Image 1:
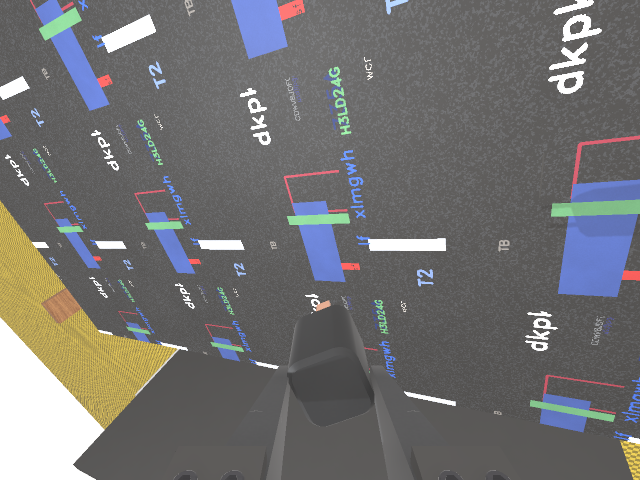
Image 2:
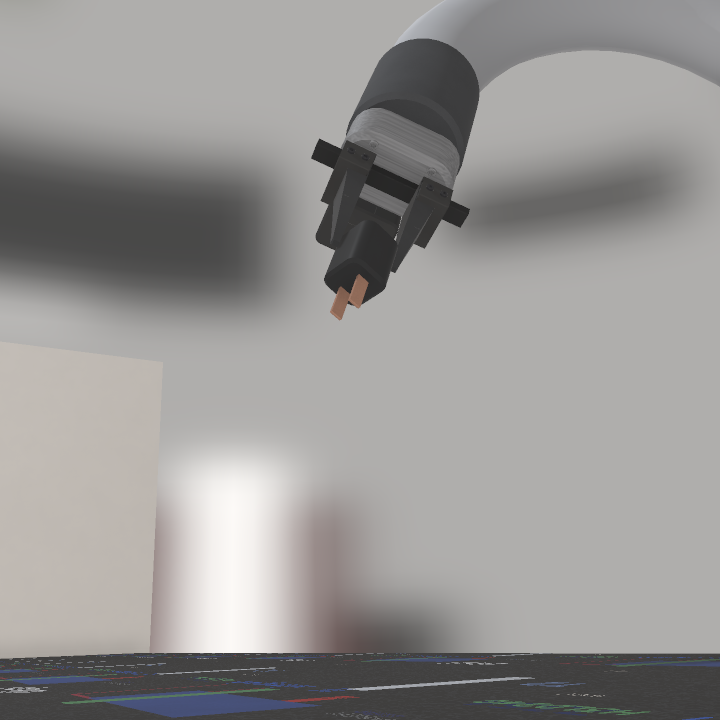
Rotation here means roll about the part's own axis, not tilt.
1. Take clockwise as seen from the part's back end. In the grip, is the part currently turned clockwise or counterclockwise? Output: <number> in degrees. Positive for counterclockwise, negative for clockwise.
23.0
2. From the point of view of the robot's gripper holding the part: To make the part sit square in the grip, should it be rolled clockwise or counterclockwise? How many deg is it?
Clockwise, 23.0 degrees
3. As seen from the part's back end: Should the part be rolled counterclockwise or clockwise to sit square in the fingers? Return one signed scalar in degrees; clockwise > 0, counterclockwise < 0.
23.0
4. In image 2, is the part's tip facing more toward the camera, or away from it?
Toward
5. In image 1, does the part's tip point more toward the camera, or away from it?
Away
